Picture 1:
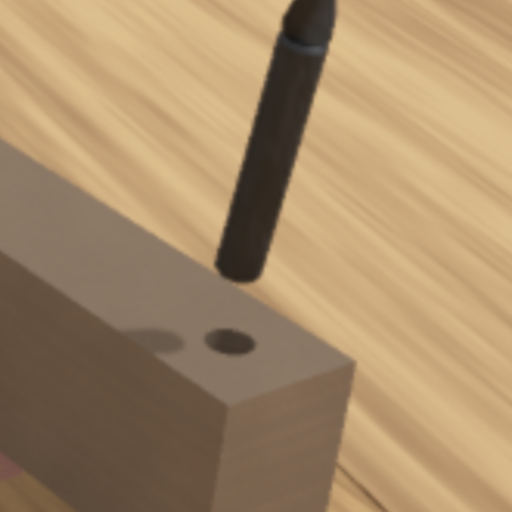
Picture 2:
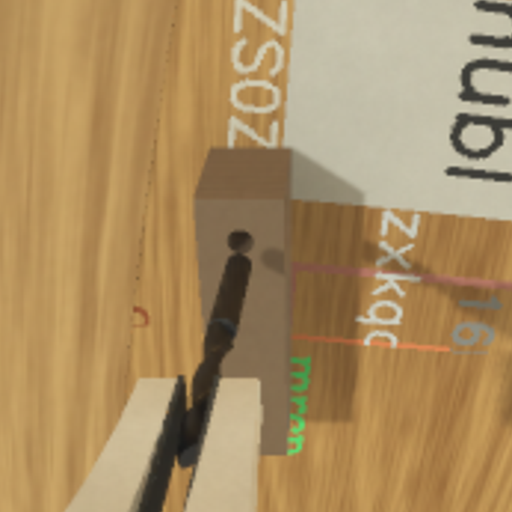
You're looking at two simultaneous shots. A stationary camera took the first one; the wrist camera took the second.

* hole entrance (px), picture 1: (229, 341)
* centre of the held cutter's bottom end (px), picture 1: (237, 272)
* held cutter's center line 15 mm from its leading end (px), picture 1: (276, 135)
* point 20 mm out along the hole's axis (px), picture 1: (260, 151)
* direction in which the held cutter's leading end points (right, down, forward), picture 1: [-0.15, 0.76, 0.64]
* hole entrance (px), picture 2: (240, 242)
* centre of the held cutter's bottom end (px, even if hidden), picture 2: (239, 264)
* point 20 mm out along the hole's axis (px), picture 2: (228, 304)
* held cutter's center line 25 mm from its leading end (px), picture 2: (221, 333)
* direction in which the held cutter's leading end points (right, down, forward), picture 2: [0.00, -0.48, 0.88]
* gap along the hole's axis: 7.7 mm
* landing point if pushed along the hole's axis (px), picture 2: (243, 241)
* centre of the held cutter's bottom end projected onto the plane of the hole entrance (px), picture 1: (225, 343)

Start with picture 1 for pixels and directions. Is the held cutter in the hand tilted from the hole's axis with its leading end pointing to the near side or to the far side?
far side

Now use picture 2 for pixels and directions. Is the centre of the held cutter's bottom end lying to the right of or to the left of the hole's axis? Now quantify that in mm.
right, 0.5 mm

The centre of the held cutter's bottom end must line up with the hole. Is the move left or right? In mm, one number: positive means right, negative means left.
-0.5

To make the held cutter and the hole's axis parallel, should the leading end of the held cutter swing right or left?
left

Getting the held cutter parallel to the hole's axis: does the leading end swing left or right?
left
